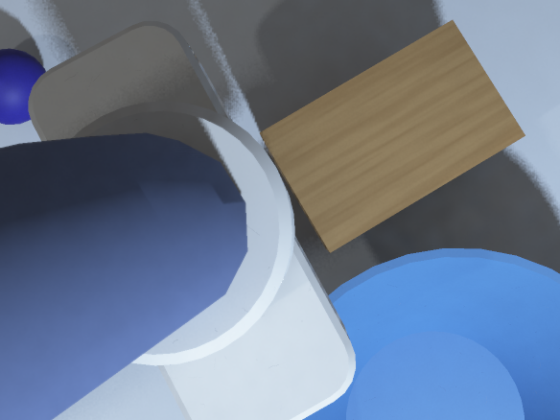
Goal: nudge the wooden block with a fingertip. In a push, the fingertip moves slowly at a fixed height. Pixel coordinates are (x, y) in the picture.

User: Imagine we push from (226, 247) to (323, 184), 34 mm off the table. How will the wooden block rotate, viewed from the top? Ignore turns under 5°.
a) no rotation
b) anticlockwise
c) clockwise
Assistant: a
